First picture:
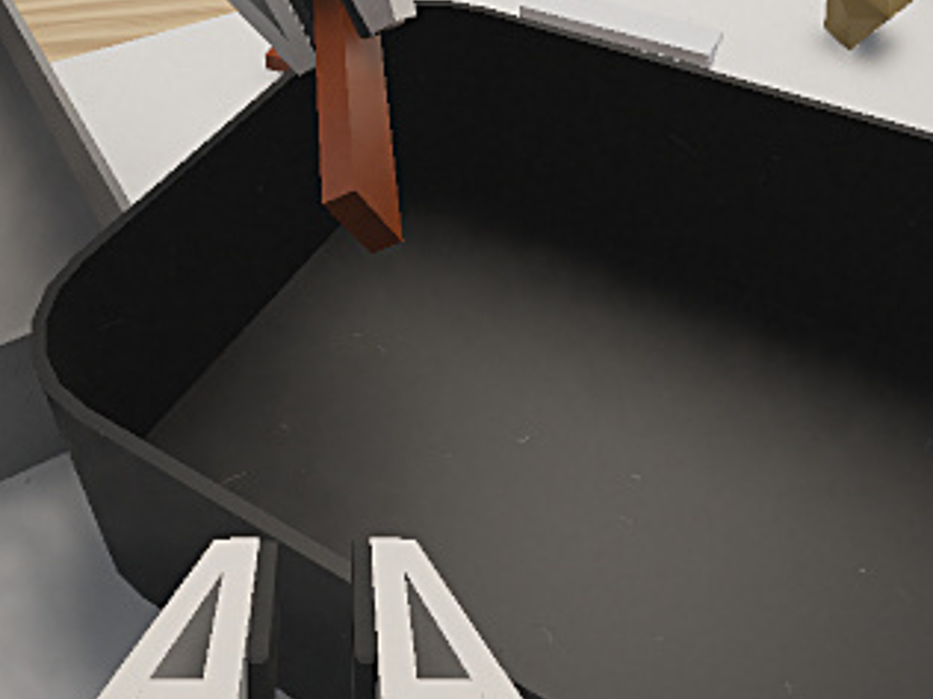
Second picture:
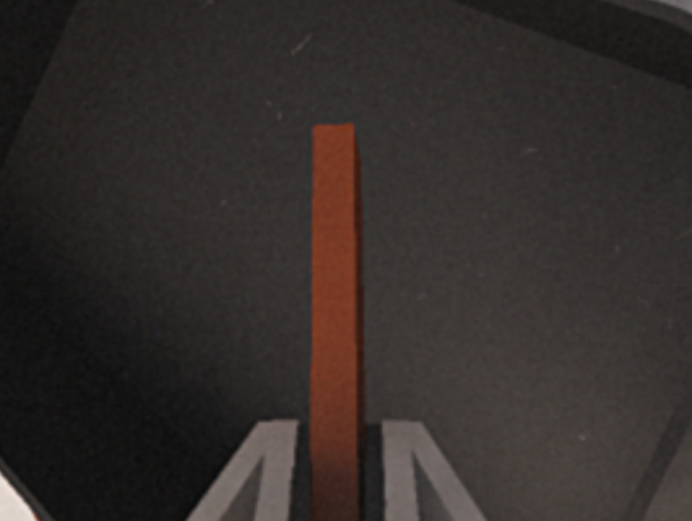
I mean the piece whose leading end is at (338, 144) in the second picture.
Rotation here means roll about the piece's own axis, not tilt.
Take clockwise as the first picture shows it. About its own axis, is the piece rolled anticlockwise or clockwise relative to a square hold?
clockwise

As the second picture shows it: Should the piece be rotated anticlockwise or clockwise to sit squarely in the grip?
clockwise
